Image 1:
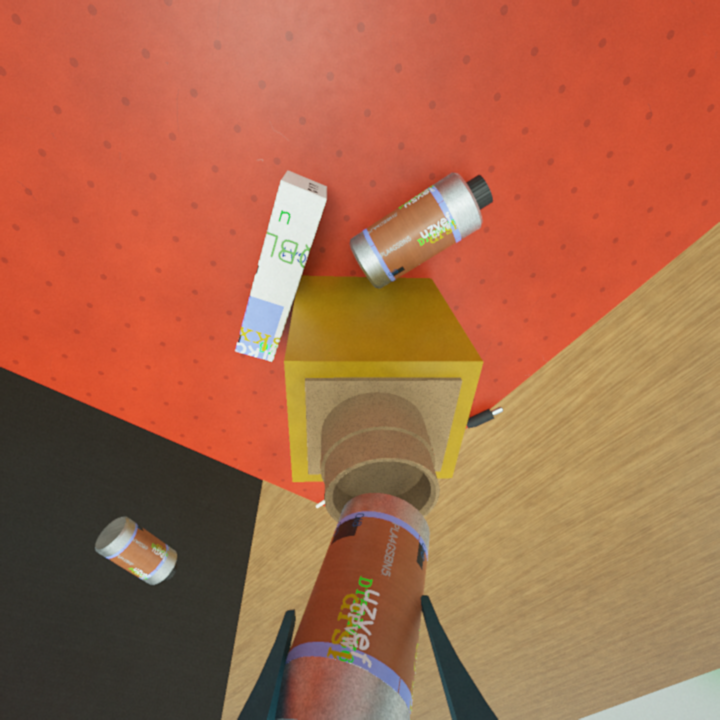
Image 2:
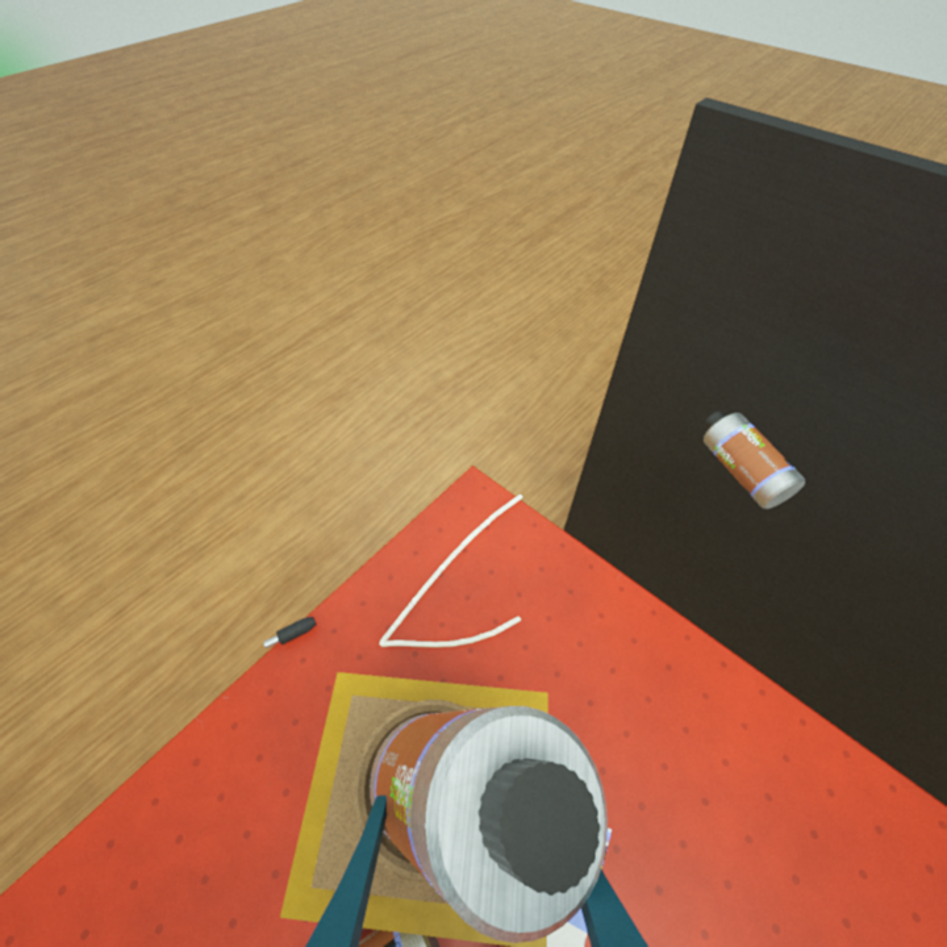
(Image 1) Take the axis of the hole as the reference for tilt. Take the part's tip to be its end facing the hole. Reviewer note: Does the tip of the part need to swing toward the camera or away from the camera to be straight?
The tip needs to swing 10° toward the camera.

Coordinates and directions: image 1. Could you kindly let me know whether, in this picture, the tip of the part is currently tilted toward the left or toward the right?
The tip is tilted toward the right.

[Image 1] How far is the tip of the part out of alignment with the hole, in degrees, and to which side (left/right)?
17 degrees, right

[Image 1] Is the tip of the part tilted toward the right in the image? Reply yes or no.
yes
